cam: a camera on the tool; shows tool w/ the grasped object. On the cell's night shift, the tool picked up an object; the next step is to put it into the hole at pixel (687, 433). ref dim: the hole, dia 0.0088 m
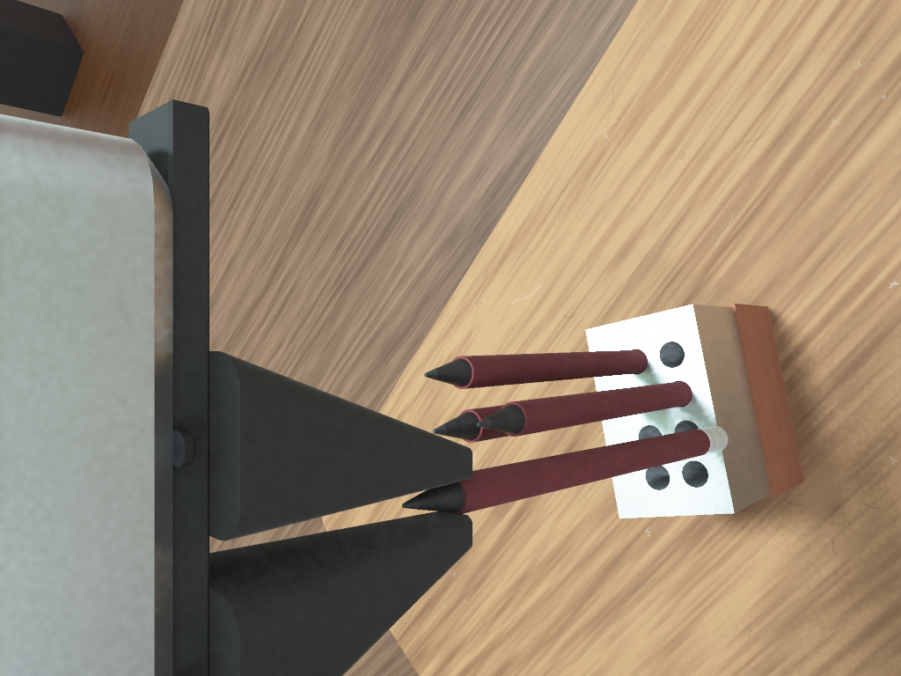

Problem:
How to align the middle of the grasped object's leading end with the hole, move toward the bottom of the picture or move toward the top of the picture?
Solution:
Up
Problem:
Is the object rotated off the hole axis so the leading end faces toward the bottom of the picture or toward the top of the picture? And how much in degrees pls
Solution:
Down, 2 degrees
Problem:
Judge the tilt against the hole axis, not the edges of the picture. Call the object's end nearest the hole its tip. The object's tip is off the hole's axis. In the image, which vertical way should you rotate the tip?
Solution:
Up
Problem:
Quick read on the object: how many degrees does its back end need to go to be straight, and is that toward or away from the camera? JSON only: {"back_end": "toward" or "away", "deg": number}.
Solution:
{"back_end": "toward", "deg": 4}
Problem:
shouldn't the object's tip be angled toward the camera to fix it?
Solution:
no
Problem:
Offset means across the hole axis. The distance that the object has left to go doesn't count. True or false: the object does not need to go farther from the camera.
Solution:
False
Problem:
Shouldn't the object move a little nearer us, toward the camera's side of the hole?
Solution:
No
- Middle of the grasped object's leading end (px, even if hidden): (717, 438)
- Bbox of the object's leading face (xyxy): [707, 428, 726, 447]
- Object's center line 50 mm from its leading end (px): (633, 456)
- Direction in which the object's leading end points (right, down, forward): [0.71, 0.00, 0.71]
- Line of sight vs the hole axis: 24 degrees
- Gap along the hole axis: 1.7 mm
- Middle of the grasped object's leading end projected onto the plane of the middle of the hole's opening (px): (719, 437)
